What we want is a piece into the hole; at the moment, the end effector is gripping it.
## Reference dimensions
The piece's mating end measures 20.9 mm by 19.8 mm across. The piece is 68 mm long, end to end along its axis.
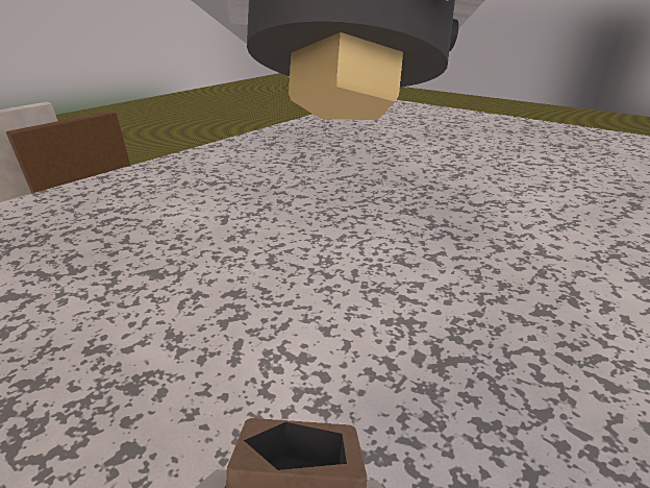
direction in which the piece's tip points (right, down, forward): [-0.07, 0.99, 0.15]
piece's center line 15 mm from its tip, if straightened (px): (350, 23)
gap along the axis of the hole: 68 mm

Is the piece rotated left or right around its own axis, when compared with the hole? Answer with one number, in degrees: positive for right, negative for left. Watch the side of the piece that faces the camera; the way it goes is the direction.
7
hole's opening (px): (299, 444)
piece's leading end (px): (344, 106)

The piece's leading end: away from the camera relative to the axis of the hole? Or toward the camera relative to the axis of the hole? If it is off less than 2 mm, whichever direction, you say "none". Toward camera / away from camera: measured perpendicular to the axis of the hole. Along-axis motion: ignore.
away

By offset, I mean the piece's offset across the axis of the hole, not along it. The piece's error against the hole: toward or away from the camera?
Away

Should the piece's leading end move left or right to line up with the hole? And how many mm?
left, 4 mm

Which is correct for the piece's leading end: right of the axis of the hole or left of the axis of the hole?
right
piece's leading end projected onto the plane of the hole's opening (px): (317, 436)
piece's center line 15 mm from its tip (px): (350, 23)
